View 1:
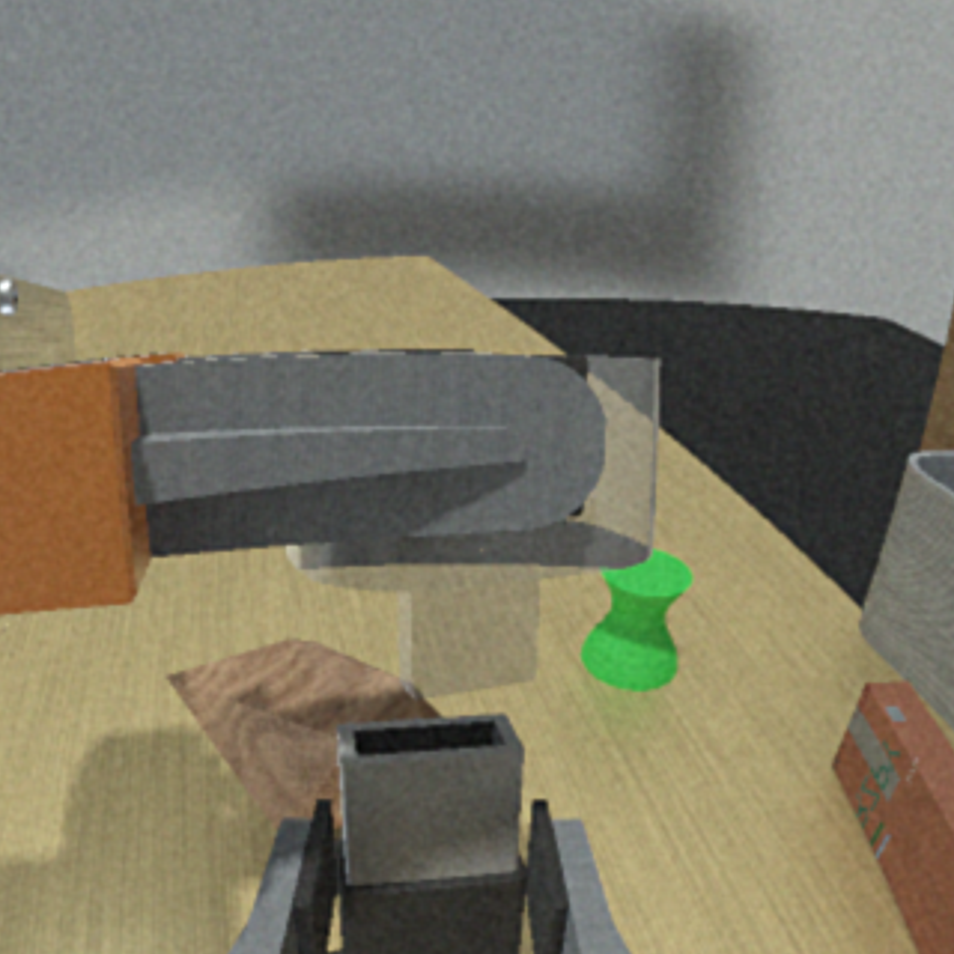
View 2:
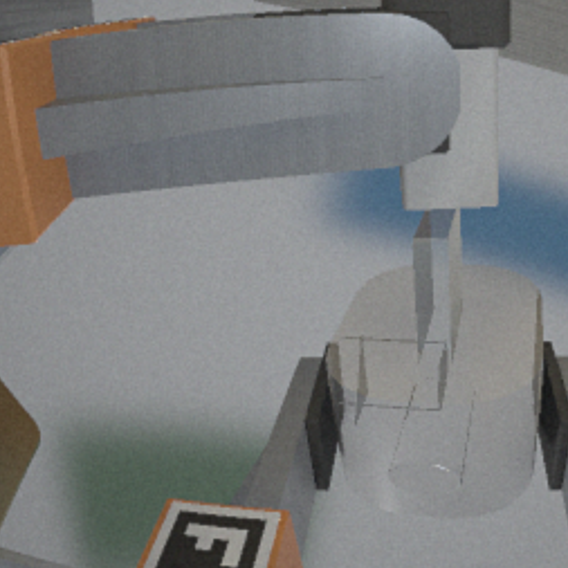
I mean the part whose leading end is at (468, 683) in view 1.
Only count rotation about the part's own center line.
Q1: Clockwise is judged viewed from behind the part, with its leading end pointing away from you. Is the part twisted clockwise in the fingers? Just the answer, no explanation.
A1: No
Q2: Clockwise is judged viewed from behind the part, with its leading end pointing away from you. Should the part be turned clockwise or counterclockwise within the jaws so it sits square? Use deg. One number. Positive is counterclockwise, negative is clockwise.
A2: -8
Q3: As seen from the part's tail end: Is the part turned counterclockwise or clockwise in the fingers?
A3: Counterclockwise
